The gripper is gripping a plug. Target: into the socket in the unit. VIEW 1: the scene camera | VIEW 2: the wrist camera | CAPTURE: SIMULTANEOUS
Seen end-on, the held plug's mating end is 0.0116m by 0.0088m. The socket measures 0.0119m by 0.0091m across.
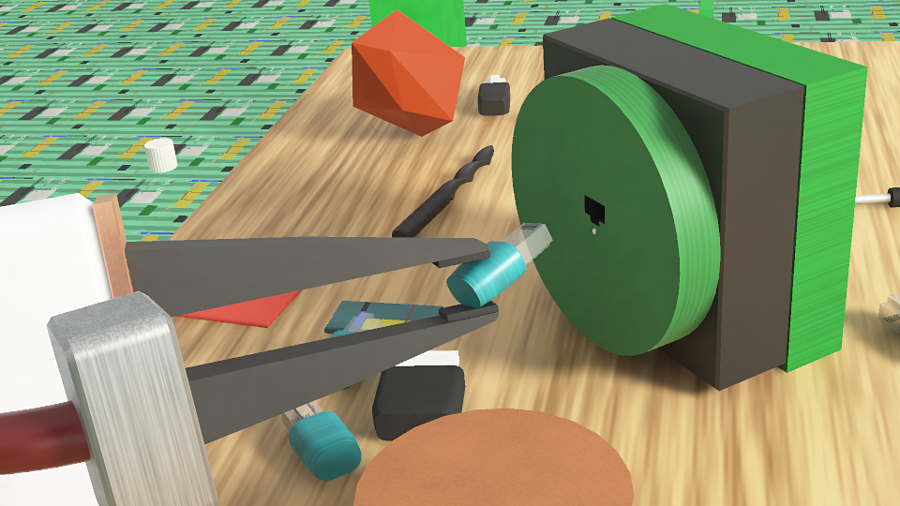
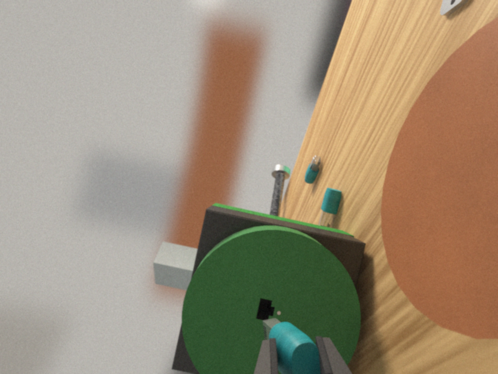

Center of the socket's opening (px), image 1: [594, 209]
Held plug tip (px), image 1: [538, 231]
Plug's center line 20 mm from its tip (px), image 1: [497, 265]
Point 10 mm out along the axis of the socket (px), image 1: [570, 217]
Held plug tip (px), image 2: [270, 331]
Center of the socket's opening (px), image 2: [264, 309]
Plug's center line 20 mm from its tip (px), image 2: [287, 348]
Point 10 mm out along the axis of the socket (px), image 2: [265, 318]
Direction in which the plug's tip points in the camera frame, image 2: [-0.30, 0.13, 0.94]
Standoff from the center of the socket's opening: 22.5 mm
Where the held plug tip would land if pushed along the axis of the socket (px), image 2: [266, 310]
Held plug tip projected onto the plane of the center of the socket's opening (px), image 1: [594, 212]

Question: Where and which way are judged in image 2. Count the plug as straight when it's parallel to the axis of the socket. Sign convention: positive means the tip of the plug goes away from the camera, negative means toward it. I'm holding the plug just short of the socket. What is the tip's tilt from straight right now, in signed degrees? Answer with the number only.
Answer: 5.5

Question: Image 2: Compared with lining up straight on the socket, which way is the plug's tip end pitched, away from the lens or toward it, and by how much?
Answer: Away from the lens, 5.5°

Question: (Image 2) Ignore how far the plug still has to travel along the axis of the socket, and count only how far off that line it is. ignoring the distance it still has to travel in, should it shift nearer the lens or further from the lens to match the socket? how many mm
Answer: nearer the lens, 0.9 mm

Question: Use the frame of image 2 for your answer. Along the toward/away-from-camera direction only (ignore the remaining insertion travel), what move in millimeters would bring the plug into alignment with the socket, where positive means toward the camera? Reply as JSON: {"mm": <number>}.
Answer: {"mm": 0.9}

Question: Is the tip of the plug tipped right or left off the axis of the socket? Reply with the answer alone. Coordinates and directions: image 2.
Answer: Left

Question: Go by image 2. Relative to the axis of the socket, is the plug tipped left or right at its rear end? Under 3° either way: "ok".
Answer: Right

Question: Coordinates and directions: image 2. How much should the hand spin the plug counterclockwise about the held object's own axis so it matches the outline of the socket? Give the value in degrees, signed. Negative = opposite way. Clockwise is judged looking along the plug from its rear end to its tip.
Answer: -16.5

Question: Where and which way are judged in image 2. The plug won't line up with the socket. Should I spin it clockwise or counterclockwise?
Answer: Spin it 16.5° clockwise.

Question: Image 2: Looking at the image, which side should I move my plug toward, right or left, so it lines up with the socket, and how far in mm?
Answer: Left, 1.3 mm

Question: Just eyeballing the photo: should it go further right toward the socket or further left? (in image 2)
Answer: It should go further left.
